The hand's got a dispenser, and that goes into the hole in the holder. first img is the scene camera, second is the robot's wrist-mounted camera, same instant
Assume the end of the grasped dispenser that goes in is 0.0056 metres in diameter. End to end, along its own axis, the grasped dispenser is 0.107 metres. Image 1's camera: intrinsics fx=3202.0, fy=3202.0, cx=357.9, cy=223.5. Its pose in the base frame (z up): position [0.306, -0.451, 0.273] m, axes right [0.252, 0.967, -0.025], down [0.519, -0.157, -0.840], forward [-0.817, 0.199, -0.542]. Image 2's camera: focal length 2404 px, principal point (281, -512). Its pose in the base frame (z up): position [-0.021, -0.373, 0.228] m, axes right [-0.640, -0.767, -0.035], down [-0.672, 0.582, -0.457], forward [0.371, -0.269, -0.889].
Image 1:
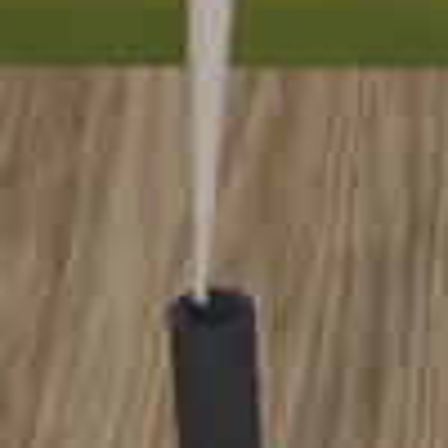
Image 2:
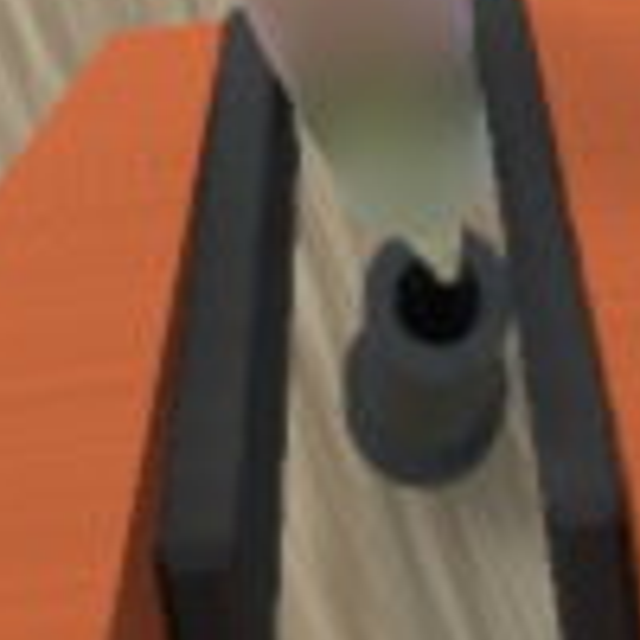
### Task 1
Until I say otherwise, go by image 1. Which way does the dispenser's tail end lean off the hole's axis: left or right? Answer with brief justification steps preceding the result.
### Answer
Lower end at (200, 300)
30 mm back along its center line: (207, 80)
If it were straight, that would be at (187, 81)
The difference has a component of 20.5 px right
At about 8.83 px/mm, that's 20.5 / 8.83 = 2.3 mm
Its tail end leans asin(2.3 / 30) = 4° that way, so its lower end points left
Answer: Right
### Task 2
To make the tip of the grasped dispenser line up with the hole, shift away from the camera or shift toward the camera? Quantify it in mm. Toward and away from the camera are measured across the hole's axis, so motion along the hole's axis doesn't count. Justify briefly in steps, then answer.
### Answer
Lower end at (200, 300), hole at (211, 311)
Gap along the axis ≈ 2.2 mm
Pushed straight in, it lands at (201, 315)
Its miss has a component of 3.6 px toward the camera
Scale that way ≈ 4.73 px/mm
Offset = 3.6 / 4.73 = 0.8 mm
Answer: Away, 0.8 mm
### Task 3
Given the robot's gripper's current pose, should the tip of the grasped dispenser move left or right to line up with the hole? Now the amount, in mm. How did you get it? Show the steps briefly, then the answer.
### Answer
Lower end at (200, 300), hole at (211, 311)
Gap along the axis ≈ 2.2 mm
Pushed straight in, it lands at (201, 315)
Its miss has a component of 10.3 px left
Scale that way ≈ 8.42 px/mm
Offset = 10.3 / 8.42 = 1.2 mm
Answer: Right, 1.2 mm
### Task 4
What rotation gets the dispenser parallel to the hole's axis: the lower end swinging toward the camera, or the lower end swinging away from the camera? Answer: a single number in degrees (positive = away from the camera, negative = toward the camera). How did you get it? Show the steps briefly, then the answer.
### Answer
If it were straight, the dispenser would be seen about 56° from end-on
It's seen about 56° from end-on
Its tail end leans 56 - 56 = 0°
Answer: 0
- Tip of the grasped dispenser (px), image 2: (448, 274)
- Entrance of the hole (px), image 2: (437, 299)
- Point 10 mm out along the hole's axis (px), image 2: (441, 274)
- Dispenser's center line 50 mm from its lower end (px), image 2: (407, 145)
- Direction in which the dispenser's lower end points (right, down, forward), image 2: [0.10, 0.42, 0.90]
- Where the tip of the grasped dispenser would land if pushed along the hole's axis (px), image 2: (447, 279)
